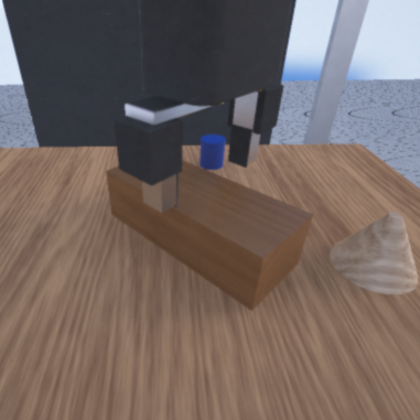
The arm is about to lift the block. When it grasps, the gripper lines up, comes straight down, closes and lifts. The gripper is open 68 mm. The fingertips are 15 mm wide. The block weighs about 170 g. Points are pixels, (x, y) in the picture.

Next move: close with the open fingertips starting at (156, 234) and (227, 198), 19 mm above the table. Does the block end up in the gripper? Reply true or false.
true
